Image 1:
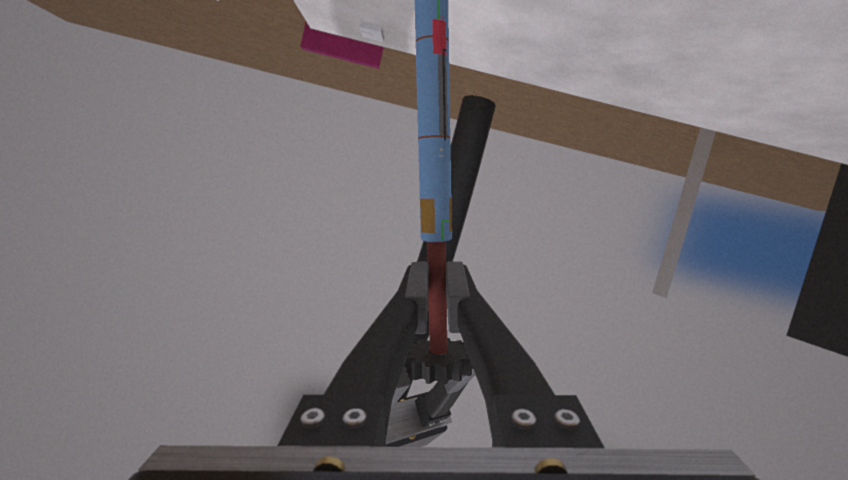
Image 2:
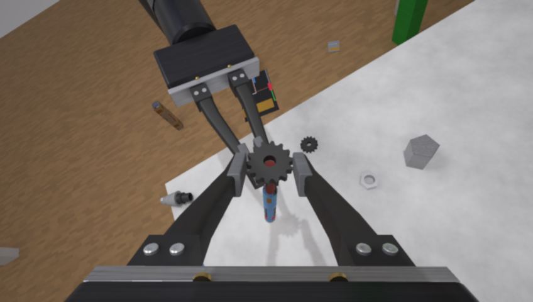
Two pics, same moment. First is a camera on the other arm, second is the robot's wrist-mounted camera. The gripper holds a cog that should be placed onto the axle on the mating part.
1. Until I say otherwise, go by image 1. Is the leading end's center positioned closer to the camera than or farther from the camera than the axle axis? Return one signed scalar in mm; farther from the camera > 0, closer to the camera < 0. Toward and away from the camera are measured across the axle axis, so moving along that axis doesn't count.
0.0
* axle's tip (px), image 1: (438, 350)
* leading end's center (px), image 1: (438, 351)
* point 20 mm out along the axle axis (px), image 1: (439, 390)
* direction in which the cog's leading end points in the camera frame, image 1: [-0.02, -0.99, -0.14]
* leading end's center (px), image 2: (269, 165)
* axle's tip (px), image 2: (269, 165)
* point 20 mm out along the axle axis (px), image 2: (269, 153)
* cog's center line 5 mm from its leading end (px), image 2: (269, 162)
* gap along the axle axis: 0.1 mm
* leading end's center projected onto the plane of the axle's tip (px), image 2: (269, 165)
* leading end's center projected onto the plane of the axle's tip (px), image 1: (438, 350)
